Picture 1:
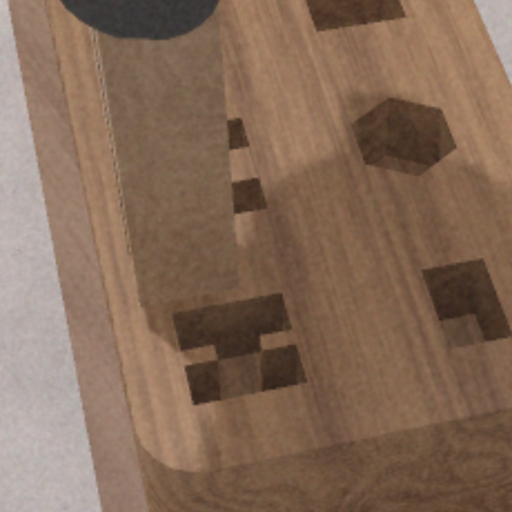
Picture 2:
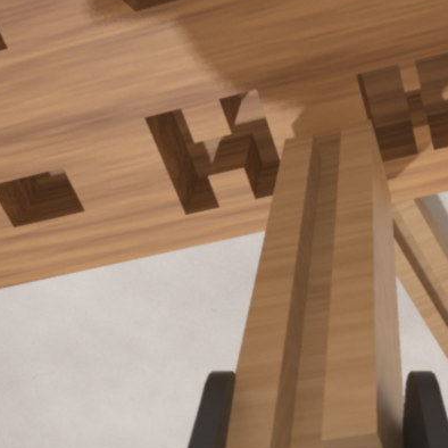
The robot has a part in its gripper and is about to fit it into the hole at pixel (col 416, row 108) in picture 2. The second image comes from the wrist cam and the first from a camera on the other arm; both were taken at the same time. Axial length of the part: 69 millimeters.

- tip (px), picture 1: (180, 260)
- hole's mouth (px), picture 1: (238, 347)
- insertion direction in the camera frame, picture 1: [-0.04, 0.59, 0.81]
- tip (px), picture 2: (338, 167)
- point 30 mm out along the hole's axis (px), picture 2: (435, 190)
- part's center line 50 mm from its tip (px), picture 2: (326, 362)
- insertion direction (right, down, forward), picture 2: [0.02, -0.51, 0.86]
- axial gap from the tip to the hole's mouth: 4 mm
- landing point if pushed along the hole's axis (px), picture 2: (339, 157)
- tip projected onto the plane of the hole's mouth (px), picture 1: (182, 276)
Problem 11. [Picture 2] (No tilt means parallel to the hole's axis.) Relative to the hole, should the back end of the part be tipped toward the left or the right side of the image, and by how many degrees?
Toward the right side, 2 degrees
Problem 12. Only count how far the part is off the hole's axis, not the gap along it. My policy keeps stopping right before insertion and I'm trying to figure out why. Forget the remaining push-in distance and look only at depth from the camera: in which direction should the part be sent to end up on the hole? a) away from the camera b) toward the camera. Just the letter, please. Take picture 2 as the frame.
b
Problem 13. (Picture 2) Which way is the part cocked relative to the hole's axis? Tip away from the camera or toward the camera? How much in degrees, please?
toward, 1°
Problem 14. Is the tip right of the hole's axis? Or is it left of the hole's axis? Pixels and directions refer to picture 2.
left
